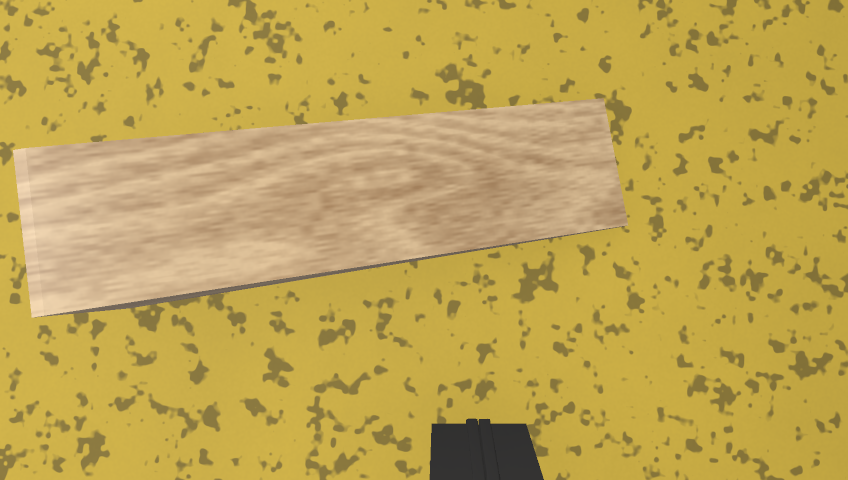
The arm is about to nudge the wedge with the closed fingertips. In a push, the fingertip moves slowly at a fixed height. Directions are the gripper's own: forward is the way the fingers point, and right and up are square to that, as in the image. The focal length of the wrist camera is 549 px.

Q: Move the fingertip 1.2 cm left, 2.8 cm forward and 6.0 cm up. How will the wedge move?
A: It slides, and turns counterclockwise by about 40° (seen from above).

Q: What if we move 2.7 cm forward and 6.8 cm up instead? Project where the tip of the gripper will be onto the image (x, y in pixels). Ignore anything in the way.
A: [476, 68]
